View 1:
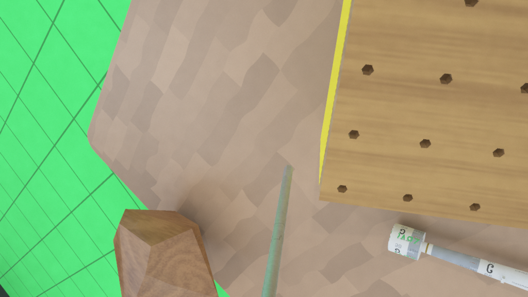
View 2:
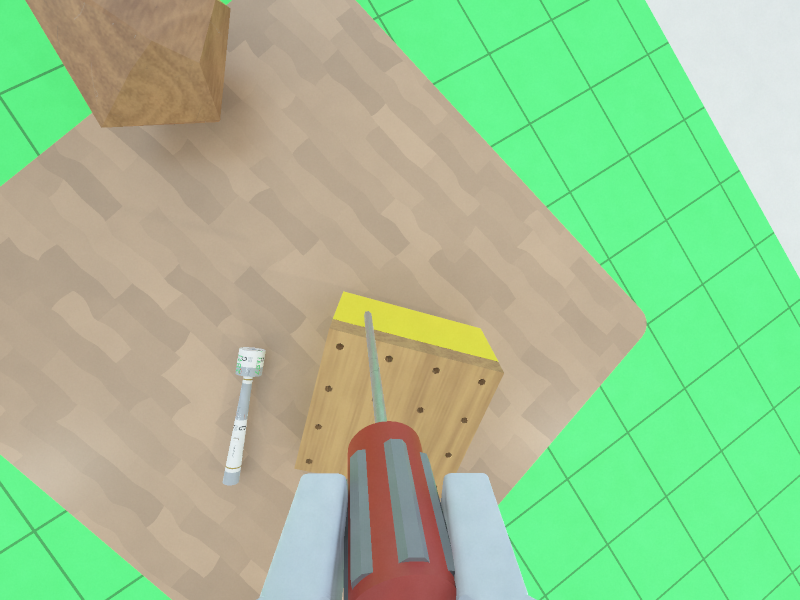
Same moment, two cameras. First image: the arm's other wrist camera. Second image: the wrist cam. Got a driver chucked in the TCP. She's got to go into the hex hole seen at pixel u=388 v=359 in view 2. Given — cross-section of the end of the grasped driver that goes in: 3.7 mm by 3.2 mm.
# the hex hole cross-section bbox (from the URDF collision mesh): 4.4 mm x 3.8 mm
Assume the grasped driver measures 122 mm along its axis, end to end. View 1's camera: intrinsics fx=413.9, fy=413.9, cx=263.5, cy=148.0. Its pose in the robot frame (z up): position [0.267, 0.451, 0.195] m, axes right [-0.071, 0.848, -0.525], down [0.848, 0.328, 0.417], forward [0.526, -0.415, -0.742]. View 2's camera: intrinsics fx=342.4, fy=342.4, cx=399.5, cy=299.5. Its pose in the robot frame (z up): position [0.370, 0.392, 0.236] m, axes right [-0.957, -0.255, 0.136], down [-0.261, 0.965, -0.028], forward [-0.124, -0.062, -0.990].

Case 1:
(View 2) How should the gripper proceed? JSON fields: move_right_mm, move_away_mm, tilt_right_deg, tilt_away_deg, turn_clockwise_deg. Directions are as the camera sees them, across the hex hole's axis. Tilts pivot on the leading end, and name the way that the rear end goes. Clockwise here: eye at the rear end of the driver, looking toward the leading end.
{"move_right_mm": 12.7, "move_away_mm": 26.5, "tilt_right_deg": -7, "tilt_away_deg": -1, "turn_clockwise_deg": -3}
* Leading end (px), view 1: [288, 168]
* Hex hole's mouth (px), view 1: [353, 134]
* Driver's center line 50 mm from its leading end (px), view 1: [276, 243]
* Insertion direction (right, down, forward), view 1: [0.13, -0.51, 0.85]
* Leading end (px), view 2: [367, 313]
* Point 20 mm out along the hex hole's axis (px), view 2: [388, 381]
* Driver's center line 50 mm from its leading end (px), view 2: [375, 374]
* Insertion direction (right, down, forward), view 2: [-0.02, -0.37, 0.93]
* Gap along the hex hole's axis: 0.30 cm
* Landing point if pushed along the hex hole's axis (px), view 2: [368, 311]
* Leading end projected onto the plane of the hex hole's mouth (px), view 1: [289, 164]
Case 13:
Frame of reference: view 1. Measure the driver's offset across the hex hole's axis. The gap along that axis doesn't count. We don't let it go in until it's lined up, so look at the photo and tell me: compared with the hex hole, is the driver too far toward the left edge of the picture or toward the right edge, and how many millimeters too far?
Toward the left edge, 25.3 mm
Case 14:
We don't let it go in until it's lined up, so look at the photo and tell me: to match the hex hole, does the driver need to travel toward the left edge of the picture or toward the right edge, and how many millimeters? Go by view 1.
Toward the right edge, 25.3 mm
